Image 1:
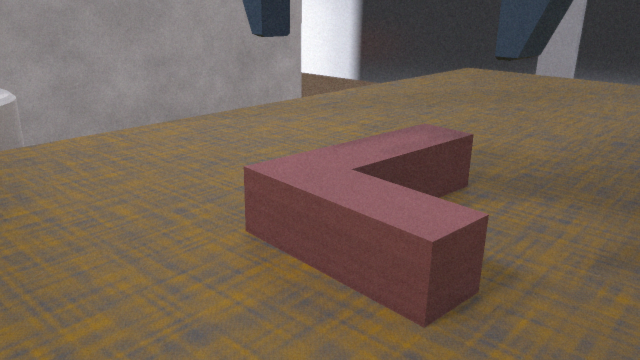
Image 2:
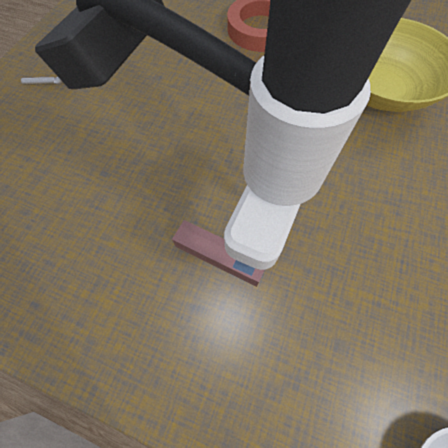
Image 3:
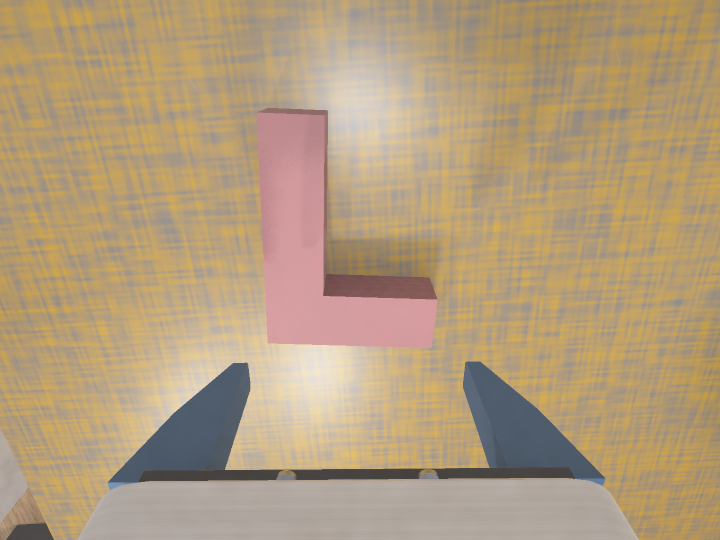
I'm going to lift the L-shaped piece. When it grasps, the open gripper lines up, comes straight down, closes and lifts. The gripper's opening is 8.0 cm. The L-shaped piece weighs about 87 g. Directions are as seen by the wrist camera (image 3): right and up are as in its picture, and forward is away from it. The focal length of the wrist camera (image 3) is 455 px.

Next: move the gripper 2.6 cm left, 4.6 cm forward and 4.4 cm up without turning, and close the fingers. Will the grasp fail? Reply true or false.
false
